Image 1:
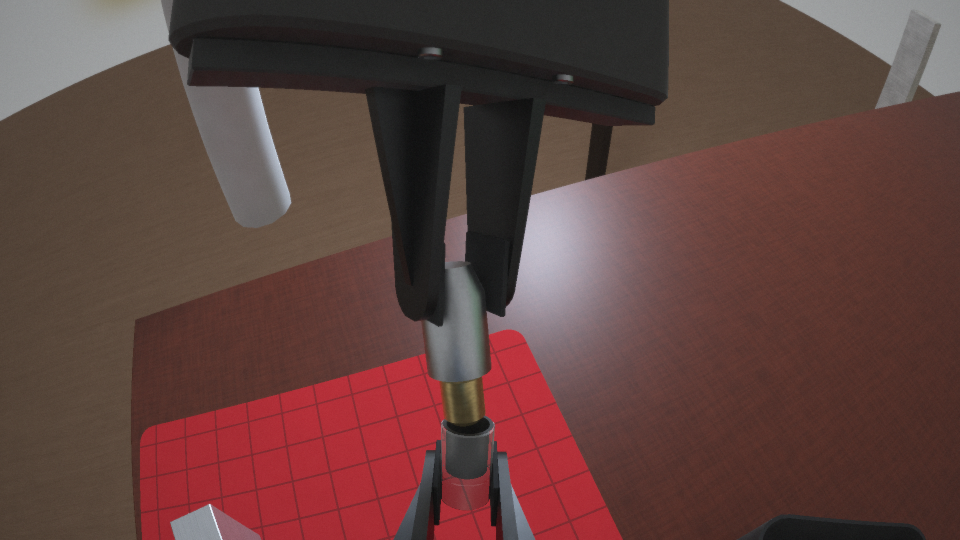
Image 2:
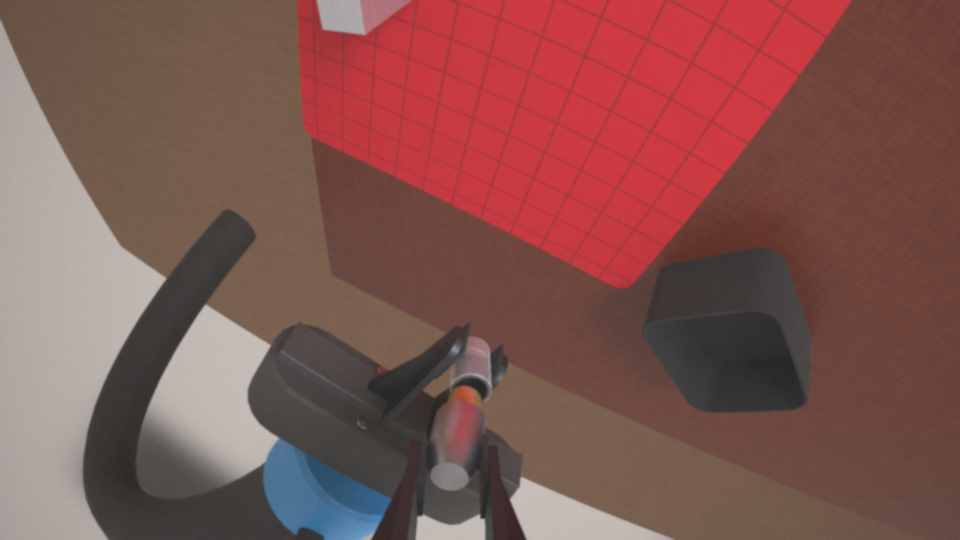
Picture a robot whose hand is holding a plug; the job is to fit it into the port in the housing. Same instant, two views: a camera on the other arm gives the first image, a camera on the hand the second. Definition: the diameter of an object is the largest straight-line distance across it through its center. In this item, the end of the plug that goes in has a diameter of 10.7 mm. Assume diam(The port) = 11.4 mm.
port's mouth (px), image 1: (468, 423)
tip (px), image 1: (465, 419)
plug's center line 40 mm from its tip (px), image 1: (448, 266)
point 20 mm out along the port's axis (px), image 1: (471, 352)
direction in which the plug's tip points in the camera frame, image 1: [0.09, 0.98, 0.17]
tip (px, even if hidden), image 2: (465, 397)
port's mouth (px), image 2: (470, 390)
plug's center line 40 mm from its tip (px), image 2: (449, 476)
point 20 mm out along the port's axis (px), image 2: (470, 430)
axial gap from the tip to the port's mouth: 2.1 mm
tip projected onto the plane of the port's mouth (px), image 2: (465, 393)
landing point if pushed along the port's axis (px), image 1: (465, 426)
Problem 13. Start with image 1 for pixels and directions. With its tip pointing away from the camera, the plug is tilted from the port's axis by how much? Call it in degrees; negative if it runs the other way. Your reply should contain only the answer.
-1.2
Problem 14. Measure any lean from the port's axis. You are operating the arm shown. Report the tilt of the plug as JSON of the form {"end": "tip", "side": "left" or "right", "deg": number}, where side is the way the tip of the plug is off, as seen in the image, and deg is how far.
{"end": "tip", "side": "right", "deg": 7.8}
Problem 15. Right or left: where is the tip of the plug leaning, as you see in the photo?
right
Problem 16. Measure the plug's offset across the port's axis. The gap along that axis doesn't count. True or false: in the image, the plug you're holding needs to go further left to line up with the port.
False
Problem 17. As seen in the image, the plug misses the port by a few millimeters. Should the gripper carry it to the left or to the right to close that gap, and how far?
To the right, 0.8 mm
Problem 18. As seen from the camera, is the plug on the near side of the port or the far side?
near
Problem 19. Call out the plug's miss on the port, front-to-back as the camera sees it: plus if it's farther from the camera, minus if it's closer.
-1.9 mm
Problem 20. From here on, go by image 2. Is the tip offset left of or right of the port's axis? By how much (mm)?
left, 1.7 mm
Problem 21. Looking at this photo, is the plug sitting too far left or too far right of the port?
It's sitting too far left.
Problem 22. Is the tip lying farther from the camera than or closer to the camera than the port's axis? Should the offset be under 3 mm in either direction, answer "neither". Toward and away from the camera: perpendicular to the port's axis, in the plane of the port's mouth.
neither
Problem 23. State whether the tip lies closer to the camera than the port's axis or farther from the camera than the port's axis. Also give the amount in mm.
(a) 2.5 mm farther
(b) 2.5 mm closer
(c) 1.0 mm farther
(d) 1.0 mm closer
c
